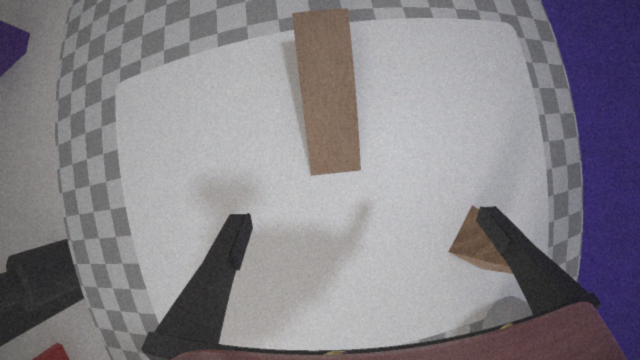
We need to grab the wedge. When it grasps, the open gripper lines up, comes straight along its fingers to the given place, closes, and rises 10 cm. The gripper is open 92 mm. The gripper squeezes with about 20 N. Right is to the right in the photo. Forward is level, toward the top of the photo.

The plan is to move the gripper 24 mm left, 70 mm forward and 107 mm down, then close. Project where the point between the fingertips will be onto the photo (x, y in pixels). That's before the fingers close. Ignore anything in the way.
(315, 103)

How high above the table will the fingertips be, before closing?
9 mm

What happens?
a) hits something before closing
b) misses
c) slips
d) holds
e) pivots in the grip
d

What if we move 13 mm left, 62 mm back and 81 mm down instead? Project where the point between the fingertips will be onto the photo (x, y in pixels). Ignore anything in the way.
(330, 282)

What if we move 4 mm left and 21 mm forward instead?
(363, 164)

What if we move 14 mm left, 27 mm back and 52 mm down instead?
(331, 248)

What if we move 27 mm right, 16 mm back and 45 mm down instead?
(404, 230)

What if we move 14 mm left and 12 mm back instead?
(336, 251)

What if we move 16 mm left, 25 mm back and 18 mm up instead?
(330, 301)
